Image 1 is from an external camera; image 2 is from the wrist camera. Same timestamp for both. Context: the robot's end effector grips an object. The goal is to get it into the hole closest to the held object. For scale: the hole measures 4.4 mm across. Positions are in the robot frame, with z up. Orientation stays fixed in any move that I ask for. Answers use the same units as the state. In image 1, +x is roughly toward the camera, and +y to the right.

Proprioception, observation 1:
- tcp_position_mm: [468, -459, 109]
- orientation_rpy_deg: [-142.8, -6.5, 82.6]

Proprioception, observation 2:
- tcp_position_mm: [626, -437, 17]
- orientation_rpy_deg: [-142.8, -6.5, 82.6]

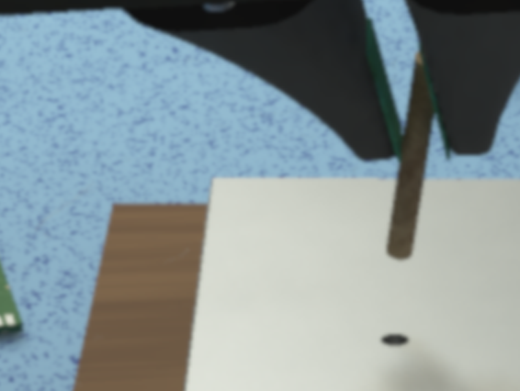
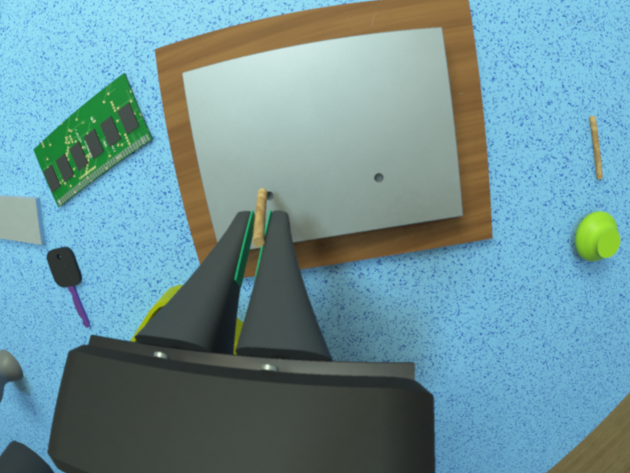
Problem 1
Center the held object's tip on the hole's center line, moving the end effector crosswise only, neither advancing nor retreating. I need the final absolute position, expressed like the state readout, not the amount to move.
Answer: [630, -438, 17]
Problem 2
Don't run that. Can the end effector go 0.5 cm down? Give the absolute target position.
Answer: [626, -437, 12]
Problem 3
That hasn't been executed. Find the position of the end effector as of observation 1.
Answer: [468, -459, 109]
